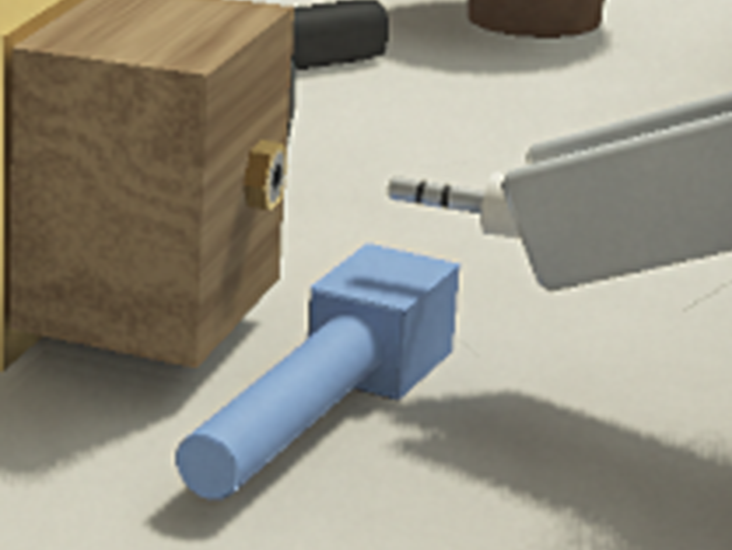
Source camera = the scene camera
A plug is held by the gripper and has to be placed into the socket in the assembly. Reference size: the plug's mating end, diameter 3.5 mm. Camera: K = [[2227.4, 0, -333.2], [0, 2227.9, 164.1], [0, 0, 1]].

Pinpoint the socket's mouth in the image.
[276, 177]

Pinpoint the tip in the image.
[389, 187]

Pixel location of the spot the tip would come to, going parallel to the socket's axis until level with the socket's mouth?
[293, 172]

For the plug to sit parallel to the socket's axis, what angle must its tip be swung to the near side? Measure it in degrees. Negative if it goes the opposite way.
0

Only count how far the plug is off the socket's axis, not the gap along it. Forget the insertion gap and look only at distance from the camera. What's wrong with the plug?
Too far from the camera.

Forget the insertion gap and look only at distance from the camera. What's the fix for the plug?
Move it toward the camera.

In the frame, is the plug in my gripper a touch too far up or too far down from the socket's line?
up

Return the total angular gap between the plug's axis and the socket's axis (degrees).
0 degrees
